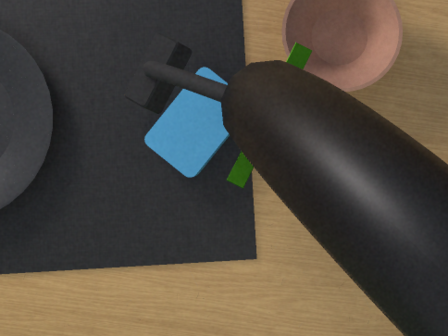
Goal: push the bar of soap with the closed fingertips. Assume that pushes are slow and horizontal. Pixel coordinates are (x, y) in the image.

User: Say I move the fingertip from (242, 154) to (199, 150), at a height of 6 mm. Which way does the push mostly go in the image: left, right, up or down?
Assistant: left

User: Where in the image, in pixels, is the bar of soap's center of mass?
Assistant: (198, 122)

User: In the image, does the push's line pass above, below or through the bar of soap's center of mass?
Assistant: Below it

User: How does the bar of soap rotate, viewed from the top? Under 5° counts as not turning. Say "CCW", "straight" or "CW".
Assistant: CW
